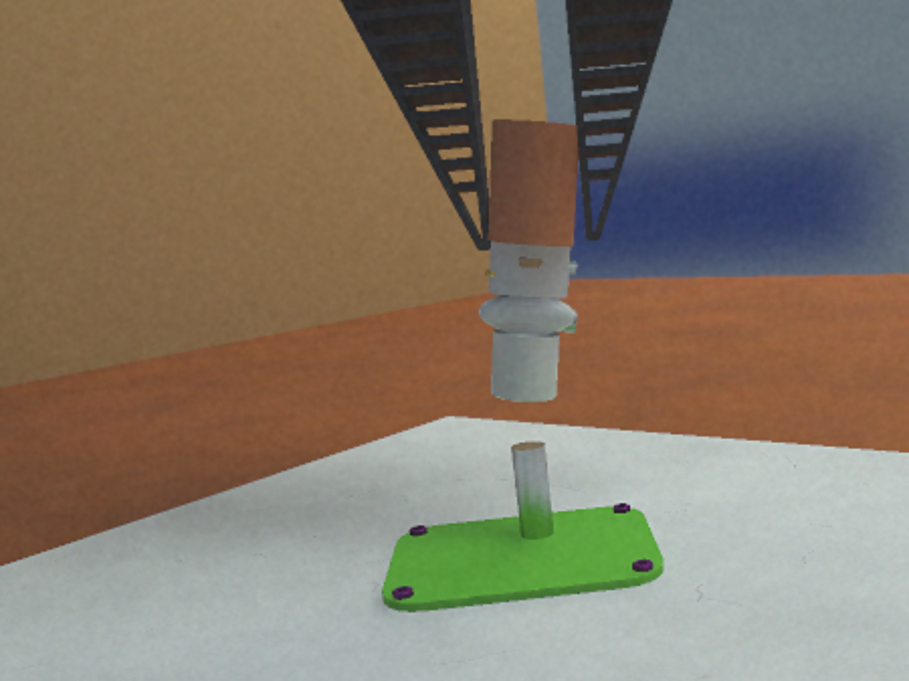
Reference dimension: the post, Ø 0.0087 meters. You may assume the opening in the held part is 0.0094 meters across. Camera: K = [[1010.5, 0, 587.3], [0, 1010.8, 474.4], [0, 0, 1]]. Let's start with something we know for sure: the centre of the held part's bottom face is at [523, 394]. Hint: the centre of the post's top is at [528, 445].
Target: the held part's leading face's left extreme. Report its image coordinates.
[490, 393]
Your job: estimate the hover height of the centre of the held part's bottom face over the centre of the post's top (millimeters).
12.1 mm
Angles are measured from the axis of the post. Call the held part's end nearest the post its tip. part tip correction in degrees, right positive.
8.8
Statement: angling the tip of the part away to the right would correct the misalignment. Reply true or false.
true
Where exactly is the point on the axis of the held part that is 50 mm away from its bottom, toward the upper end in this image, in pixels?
[533, 193]
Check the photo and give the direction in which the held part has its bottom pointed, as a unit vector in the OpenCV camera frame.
[-0.06, 0.96, 0.28]
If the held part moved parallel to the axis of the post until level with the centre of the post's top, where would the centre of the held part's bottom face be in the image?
[528, 440]
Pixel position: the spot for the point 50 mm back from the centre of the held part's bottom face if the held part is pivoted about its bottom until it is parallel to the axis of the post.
[501, 193]
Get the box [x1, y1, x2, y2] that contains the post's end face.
[511, 441, 544, 450]
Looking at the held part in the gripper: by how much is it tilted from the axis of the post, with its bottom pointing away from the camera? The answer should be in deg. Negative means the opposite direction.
0.9
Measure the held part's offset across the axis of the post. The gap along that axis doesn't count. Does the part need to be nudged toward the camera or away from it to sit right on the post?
Toward it
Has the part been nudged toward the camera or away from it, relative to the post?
Away from it
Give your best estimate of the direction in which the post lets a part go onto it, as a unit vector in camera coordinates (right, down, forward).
[0.09, 0.96, 0.28]
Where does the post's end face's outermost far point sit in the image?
[527, 441]
